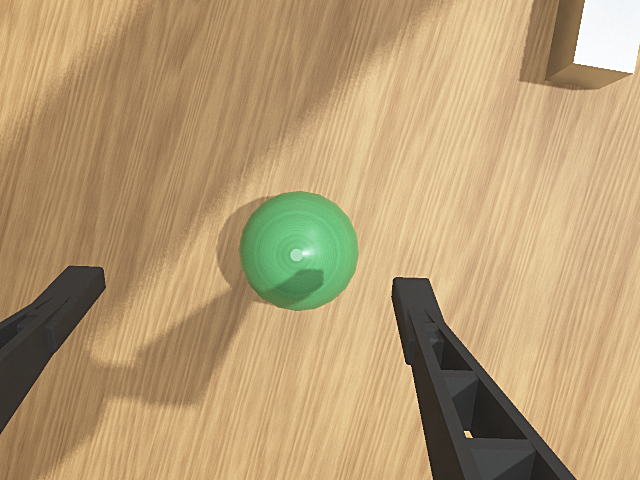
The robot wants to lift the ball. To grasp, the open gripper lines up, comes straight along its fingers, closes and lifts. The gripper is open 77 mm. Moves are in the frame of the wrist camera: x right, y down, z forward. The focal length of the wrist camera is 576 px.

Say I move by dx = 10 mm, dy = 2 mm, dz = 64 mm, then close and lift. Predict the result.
It slips out of the fingers as they lift.

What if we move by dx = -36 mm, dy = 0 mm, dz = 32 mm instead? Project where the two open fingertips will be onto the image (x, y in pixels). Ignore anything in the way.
(31, 271) and (267, 279)

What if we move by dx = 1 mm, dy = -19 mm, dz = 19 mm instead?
(131, 209) and (387, 218)

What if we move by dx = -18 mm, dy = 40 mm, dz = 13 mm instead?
(60, 411) and (324, 420)

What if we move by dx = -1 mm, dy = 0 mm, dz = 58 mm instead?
(161, 267) and (369, 274)
